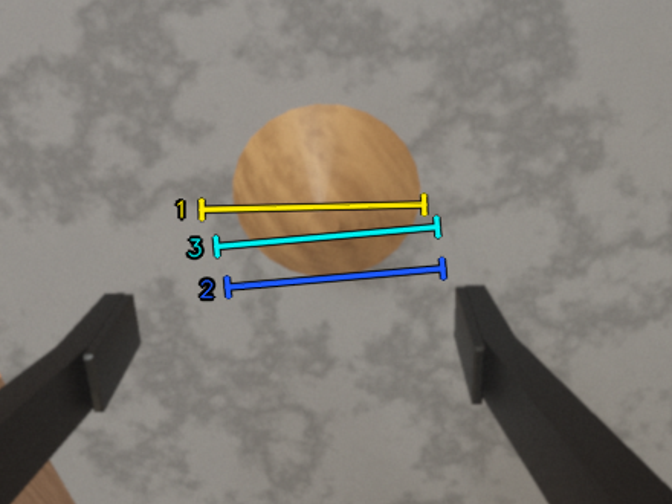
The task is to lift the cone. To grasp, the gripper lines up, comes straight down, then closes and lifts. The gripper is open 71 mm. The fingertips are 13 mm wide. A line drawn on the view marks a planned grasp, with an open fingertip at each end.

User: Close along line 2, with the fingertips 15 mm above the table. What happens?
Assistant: The fingers miss it, and close on air.
